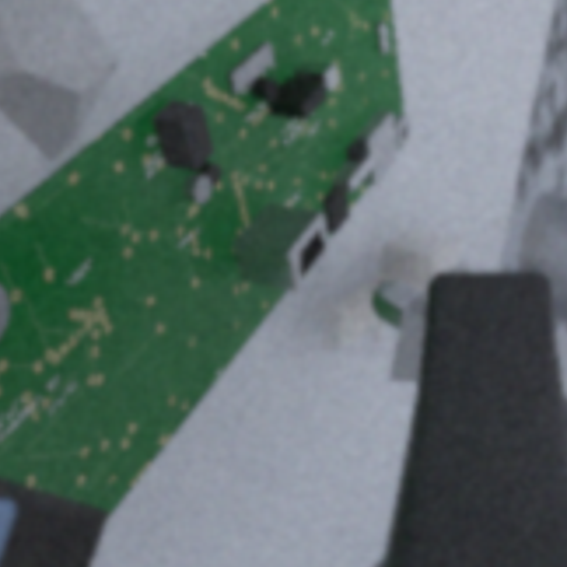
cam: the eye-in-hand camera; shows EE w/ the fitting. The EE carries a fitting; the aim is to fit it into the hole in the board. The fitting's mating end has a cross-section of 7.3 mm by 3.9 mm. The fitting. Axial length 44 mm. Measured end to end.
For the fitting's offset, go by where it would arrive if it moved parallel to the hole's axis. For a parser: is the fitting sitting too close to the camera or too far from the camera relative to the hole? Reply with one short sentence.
It is too far from the camera.
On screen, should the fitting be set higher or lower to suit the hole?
higher
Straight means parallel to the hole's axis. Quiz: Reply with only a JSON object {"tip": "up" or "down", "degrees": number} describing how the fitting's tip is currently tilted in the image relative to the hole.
{"tip": "up", "degrees": 17}
